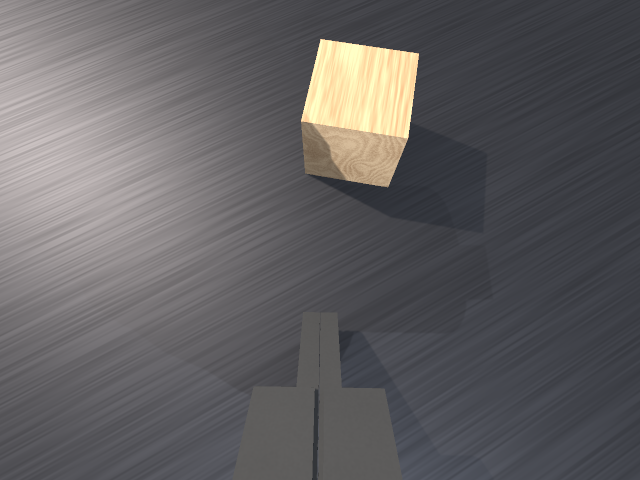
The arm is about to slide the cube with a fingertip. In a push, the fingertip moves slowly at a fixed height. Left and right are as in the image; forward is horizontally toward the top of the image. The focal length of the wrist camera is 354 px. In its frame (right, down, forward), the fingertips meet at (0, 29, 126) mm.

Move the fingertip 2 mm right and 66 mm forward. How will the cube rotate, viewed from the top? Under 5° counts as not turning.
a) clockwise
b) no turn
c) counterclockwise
a
